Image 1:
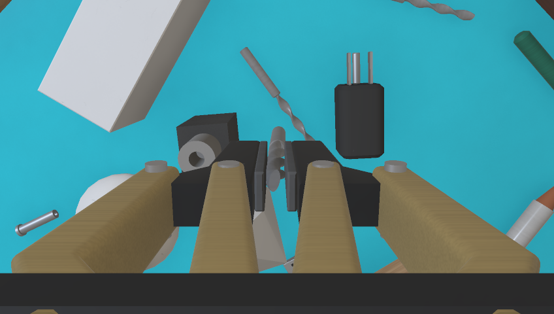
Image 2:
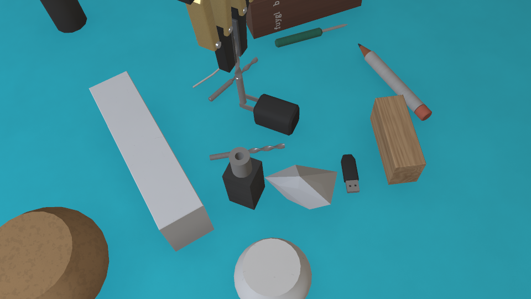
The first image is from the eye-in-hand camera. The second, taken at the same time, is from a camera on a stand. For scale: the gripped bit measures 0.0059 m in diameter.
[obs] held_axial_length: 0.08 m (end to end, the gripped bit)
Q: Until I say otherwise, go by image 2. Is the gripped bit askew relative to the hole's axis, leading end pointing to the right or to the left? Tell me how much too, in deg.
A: 1° right
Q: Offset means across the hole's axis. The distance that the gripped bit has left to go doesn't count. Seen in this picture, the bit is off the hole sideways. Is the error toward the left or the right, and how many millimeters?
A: Toward the right, 12 mm
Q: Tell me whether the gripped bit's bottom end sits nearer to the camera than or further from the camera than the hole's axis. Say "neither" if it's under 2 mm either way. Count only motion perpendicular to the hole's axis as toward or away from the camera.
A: Further
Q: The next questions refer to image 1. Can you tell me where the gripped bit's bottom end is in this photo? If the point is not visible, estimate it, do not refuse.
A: (278, 132)
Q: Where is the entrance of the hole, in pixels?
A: (196, 159)
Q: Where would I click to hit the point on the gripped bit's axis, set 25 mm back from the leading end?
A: (277, 142)
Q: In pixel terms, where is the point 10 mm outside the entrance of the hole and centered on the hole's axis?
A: (192, 163)
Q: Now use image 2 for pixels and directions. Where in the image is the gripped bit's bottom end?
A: (243, 102)
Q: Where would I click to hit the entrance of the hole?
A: (239, 156)
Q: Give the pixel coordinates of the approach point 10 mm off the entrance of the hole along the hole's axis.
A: (238, 150)
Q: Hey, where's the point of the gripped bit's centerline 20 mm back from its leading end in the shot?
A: (240, 88)
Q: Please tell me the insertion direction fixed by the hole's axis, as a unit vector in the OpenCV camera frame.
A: [0.05, 0.50, 0.86]
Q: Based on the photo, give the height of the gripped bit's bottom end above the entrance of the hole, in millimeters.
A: 19
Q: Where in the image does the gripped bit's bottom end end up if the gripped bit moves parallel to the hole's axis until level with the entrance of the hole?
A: (245, 114)
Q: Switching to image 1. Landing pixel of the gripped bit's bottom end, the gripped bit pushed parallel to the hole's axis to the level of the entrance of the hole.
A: (278, 126)
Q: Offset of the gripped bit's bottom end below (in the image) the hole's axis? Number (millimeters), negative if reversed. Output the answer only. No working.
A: -16
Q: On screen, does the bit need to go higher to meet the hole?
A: No
